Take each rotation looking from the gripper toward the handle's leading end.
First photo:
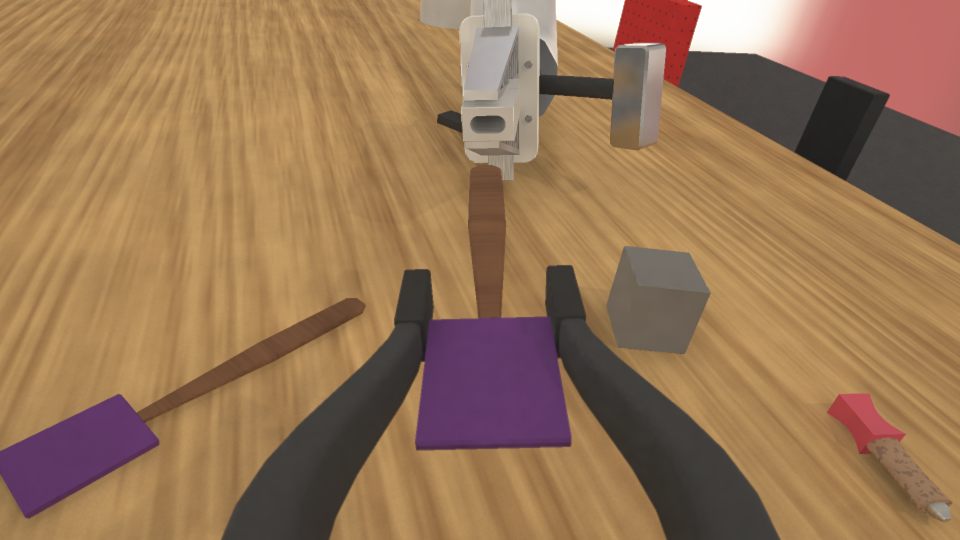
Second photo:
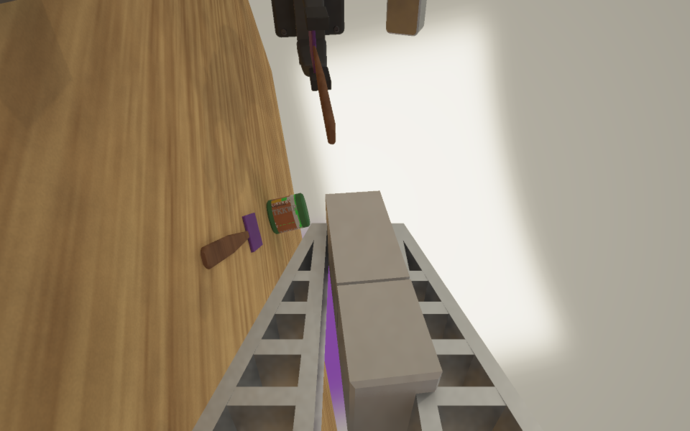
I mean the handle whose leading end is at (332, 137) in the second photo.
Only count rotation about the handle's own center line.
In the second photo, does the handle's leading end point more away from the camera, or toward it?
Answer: Toward
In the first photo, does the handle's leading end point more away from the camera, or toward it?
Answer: Away
